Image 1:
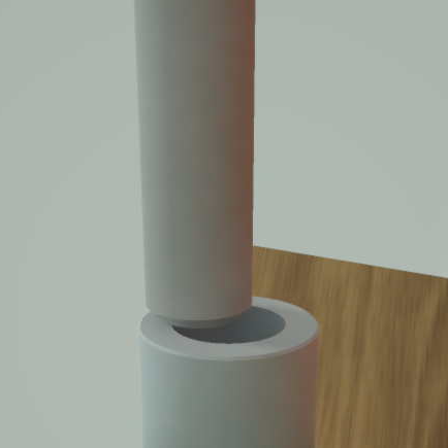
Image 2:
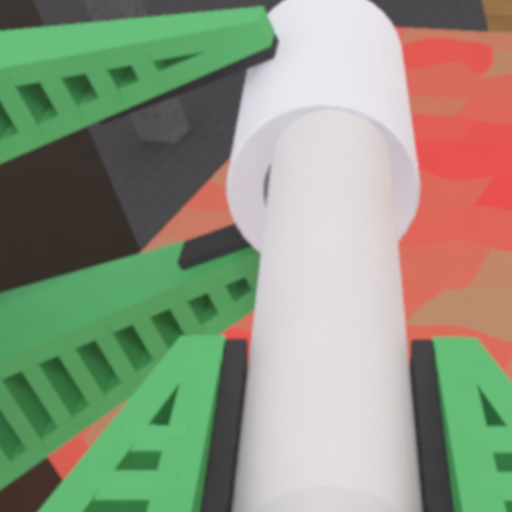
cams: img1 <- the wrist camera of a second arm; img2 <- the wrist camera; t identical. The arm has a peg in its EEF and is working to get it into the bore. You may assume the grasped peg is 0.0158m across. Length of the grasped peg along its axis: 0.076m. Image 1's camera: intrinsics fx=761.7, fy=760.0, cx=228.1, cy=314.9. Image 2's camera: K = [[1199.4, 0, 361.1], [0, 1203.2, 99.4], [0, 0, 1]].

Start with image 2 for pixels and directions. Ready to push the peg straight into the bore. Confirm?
Not yet. Shift the peg 1.0 mm to the left and 5.3 mm away from the viewer. Then guide it straight in.
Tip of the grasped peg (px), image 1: (199, 314)
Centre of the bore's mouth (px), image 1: (228, 322)
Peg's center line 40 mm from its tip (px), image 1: (195, 29)
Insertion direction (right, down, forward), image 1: [0.00, 0.94, 0.34]
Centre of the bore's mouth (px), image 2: (323, 191)
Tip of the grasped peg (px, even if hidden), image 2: (331, 157)
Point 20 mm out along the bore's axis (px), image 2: (321, 267)
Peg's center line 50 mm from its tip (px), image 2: (328, 383)
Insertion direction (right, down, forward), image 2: [-0.02, -0.39, 0.92]
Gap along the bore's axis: 0.2 mm
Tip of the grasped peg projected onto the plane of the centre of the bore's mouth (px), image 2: (331, 156)
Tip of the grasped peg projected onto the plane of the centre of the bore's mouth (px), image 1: (199, 315)
